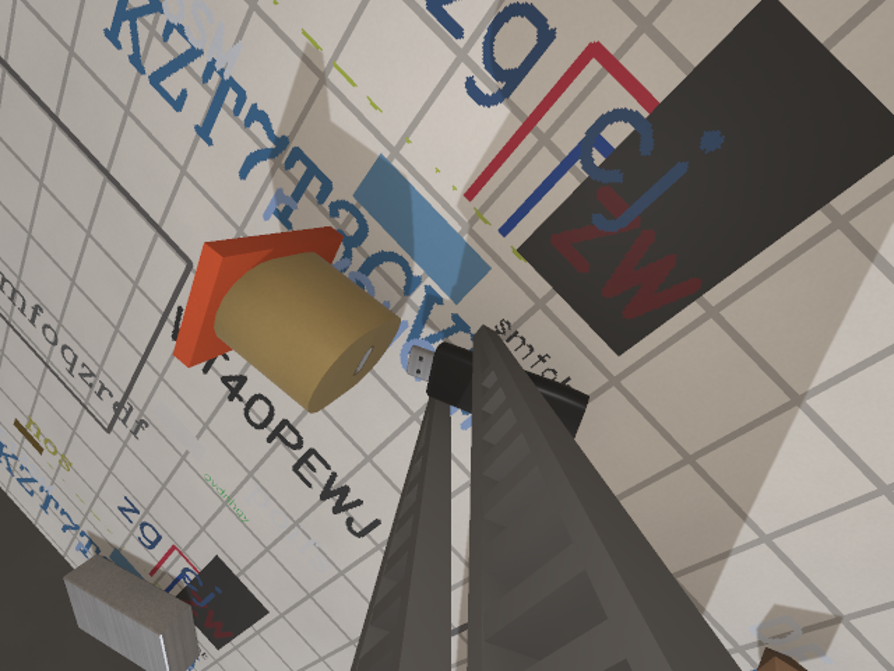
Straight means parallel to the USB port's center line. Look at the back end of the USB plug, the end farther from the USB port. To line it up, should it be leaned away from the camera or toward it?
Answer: Away
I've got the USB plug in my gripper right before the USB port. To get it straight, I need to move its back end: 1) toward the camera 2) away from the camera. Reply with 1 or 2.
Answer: 2
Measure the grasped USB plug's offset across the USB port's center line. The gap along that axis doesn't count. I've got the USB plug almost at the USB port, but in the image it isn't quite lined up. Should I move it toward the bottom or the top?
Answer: bottom
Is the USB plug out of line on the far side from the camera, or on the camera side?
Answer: On the far side from the camera, 3.8 mm.
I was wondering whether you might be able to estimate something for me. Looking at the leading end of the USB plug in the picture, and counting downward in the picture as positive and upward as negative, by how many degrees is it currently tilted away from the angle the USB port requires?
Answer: +16°
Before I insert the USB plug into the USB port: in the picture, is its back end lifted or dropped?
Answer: Lifted
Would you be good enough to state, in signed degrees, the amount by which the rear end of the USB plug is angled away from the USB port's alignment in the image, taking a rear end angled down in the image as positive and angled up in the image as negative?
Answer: -16°
